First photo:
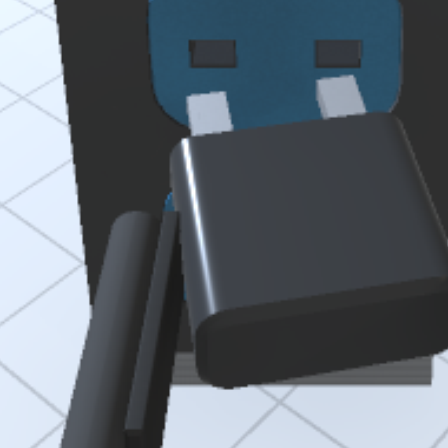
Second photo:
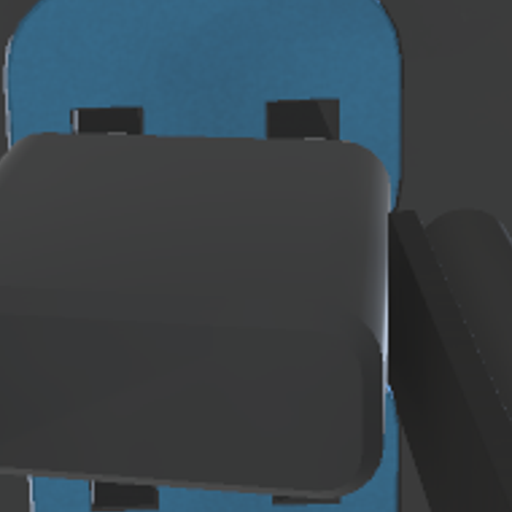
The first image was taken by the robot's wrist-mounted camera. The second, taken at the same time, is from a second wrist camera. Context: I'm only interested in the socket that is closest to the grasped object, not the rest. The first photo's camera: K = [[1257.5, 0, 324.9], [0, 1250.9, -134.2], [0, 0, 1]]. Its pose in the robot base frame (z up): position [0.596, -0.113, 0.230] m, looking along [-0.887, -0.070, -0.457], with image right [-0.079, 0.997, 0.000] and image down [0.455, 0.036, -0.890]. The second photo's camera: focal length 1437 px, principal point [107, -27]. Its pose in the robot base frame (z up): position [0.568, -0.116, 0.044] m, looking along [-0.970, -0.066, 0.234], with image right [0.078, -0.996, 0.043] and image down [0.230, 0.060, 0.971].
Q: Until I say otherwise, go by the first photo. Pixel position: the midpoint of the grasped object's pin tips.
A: [270, 93]
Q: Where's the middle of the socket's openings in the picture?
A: [275, 53]
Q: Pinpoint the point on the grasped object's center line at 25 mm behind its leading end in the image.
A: [297, 195]
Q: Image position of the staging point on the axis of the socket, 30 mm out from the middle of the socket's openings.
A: [268, 167]
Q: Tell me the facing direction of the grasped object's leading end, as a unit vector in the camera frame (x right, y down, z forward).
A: [-0.20, -0.47, 0.86]
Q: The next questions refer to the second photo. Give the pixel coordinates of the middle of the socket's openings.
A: [205, 128]
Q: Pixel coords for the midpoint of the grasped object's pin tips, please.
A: [215, 152]
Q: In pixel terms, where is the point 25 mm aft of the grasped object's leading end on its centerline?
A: [178, 245]
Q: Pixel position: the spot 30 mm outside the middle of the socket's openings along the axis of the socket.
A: [226, 238]
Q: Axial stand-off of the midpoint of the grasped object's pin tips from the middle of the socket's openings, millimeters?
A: 10.1 mm
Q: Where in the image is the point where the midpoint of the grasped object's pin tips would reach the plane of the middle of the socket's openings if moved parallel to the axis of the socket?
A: [208, 121]
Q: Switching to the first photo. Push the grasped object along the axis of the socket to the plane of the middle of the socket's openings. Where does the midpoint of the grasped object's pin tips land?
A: [273, 57]
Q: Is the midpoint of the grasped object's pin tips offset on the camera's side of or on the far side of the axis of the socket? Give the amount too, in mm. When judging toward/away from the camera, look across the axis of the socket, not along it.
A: far side, 0.9 mm
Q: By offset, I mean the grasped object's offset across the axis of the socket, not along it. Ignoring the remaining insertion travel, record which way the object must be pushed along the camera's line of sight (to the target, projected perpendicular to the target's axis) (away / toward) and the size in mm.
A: Toward, 0.9 mm
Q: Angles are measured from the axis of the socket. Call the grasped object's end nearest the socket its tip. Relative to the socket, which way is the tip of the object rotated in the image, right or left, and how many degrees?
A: Left, 12 degrees
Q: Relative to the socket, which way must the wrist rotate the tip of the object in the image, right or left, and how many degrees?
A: Right, 12 degrees
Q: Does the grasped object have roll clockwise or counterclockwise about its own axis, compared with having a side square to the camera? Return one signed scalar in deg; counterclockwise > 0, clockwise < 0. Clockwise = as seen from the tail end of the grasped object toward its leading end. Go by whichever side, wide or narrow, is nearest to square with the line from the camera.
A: -10
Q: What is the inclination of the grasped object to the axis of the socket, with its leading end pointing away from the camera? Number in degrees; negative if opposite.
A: -1
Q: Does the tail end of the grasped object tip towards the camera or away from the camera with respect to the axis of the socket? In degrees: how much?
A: away, 1°
